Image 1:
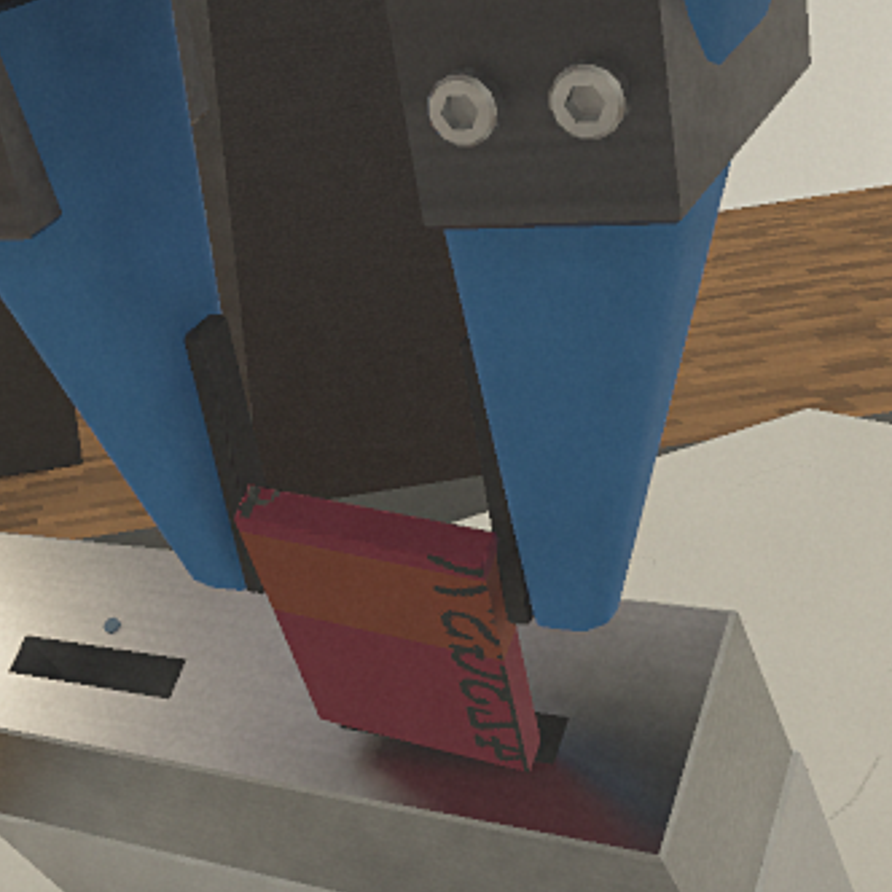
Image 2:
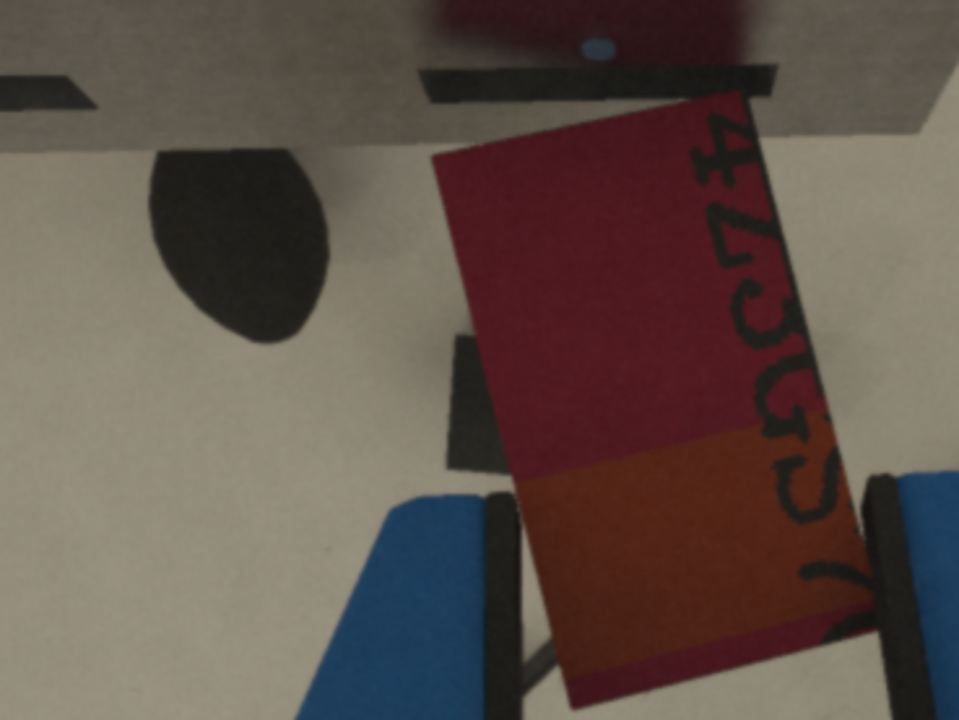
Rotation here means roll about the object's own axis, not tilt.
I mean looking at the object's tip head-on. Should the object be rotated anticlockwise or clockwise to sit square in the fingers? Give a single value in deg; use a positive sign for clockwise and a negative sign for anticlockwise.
0.0
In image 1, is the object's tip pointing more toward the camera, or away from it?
away
